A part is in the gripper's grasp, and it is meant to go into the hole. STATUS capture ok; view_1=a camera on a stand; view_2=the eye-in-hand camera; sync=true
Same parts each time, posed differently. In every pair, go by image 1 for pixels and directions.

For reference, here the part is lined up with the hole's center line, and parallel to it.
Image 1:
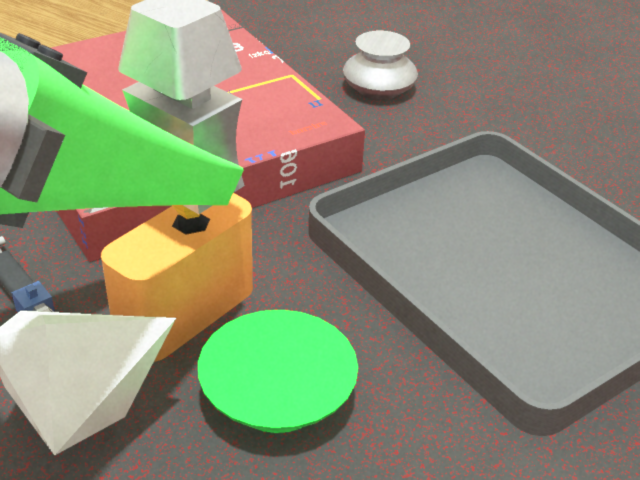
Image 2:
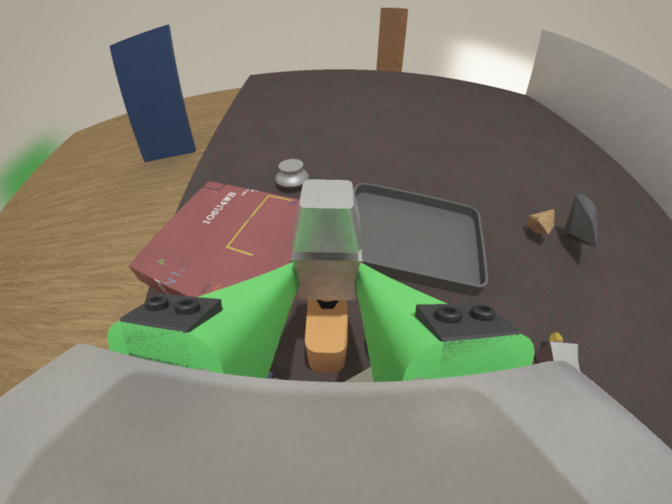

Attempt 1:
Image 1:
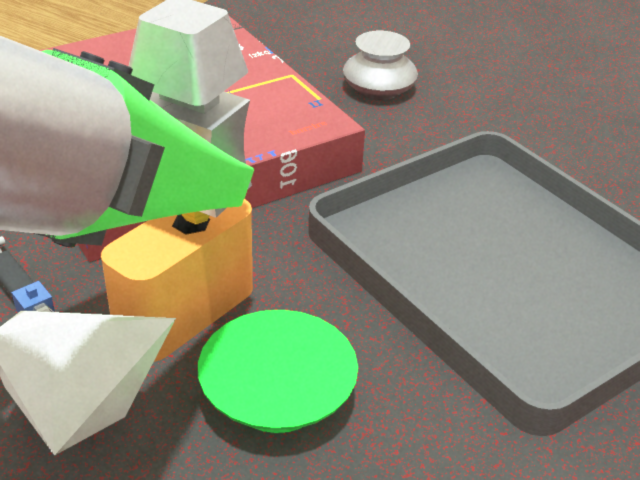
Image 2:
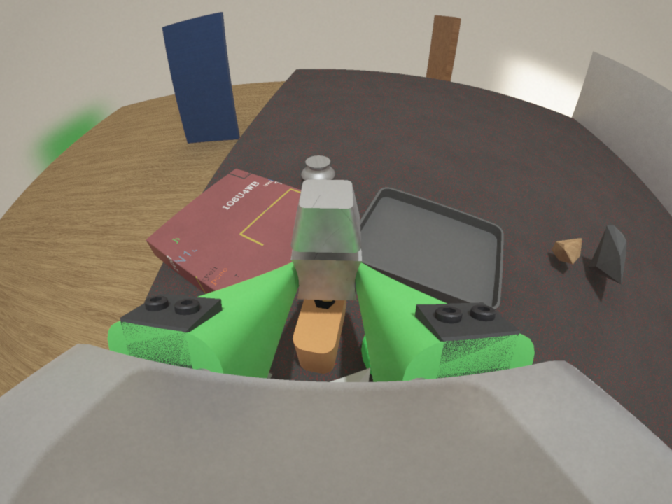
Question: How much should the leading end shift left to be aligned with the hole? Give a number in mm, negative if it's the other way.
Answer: 2
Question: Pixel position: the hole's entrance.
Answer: (191, 222)
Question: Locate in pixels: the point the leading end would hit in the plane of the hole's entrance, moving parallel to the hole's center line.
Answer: (197, 222)
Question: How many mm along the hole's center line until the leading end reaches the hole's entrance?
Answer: 3 mm

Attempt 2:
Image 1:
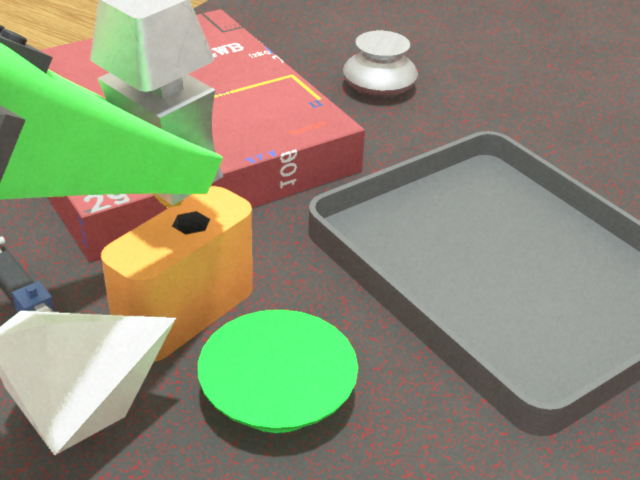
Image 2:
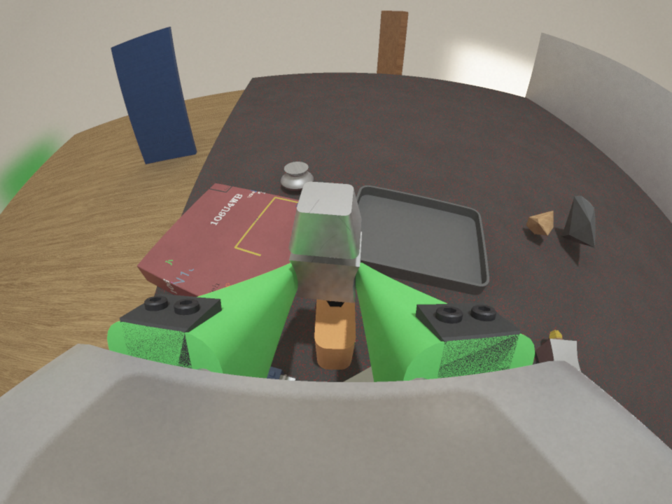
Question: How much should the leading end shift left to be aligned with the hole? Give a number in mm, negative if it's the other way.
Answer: -6
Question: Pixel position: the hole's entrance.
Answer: (191, 222)
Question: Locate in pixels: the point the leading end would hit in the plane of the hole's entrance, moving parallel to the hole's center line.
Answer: (174, 221)
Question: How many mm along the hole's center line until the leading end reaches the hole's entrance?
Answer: 9 mm

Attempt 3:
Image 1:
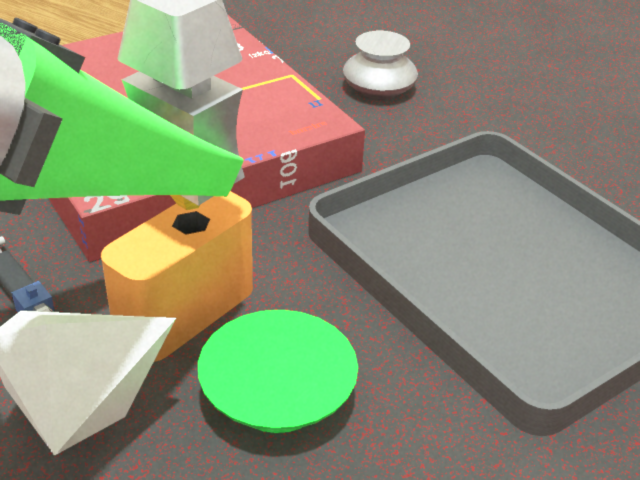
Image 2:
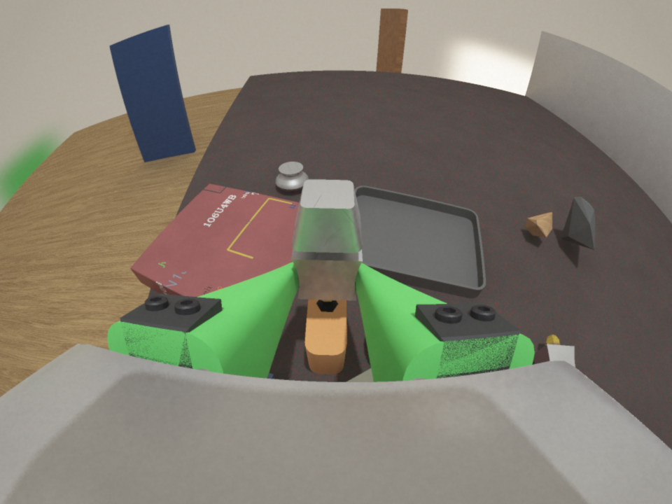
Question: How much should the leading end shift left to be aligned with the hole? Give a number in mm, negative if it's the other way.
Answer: 0
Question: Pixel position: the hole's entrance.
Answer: (191, 222)
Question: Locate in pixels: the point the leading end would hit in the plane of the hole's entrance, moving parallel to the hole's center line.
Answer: (191, 222)
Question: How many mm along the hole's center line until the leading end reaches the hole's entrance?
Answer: 9 mm

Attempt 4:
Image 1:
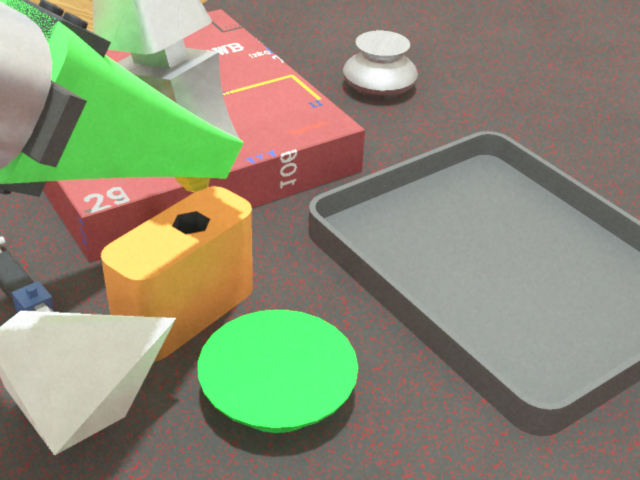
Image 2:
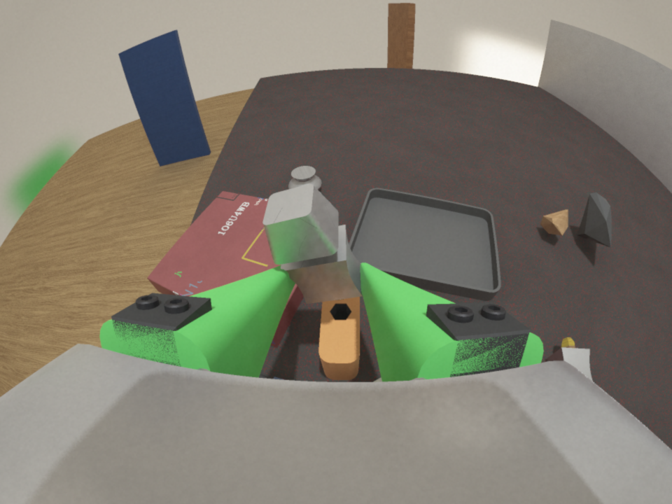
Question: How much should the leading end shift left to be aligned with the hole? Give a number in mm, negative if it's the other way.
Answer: 3
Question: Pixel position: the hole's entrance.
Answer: (191, 222)
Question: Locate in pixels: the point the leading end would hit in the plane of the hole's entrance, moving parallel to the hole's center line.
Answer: (199, 217)
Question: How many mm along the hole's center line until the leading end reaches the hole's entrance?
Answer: 14 mm

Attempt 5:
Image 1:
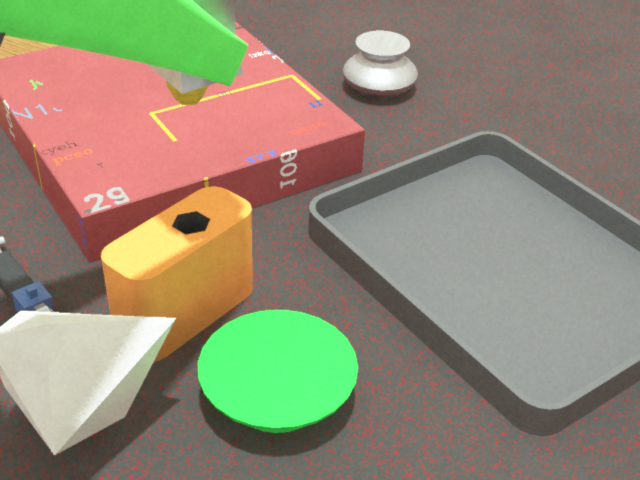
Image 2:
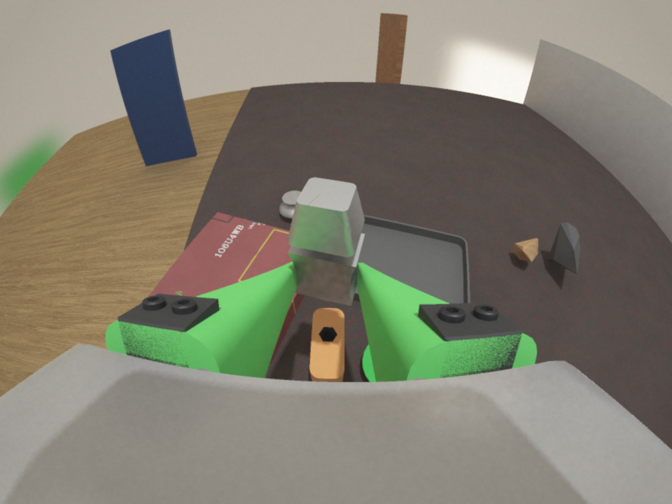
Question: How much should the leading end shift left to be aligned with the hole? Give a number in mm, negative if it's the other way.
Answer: 2
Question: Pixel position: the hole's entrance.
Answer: (191, 222)
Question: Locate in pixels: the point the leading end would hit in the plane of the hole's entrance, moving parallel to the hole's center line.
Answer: (196, 219)
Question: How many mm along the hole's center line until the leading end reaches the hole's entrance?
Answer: 49 mm
